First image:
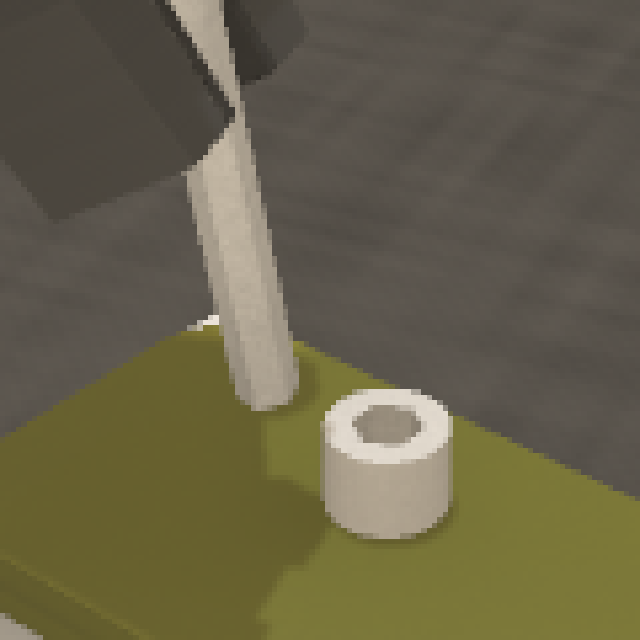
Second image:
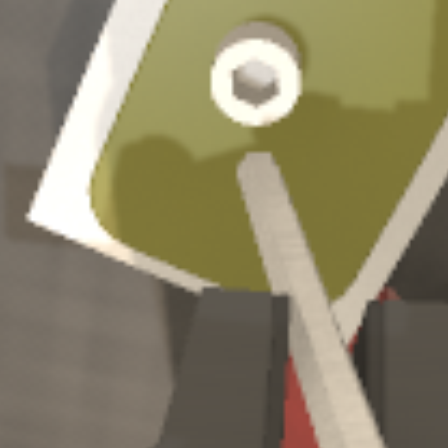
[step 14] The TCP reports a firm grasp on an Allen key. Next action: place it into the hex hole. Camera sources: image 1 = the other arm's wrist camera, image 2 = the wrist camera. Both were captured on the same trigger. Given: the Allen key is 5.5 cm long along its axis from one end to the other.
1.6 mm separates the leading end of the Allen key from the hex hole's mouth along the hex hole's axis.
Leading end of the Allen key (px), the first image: (268, 391)
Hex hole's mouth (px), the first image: (387, 424)
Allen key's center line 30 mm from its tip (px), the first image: (196, 62)
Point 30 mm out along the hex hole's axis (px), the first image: (391, 54)
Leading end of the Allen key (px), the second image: (257, 168)
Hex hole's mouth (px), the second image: (255, 83)
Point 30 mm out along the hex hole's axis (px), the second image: (240, 215)
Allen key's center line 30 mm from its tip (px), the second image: (319, 351)
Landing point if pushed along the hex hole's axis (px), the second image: (257, 162)
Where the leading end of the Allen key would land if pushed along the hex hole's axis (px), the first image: (269, 409)
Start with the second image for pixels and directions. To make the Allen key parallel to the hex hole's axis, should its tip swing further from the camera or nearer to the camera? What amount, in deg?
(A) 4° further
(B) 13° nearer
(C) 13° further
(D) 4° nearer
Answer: A
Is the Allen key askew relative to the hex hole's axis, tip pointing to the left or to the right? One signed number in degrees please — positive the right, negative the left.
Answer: -12
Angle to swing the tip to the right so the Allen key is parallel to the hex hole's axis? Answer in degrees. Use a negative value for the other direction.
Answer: 12
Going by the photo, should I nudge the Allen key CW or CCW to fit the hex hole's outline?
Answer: Nudge it 20° CW.
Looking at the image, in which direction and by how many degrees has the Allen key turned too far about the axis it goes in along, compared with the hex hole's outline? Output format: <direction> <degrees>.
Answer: counterclockwise 20
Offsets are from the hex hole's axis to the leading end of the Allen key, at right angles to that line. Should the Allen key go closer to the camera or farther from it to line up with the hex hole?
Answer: Closer
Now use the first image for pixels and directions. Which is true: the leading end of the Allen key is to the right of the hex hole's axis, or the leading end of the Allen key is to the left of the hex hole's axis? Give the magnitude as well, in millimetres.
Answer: Left, 8.6 mm
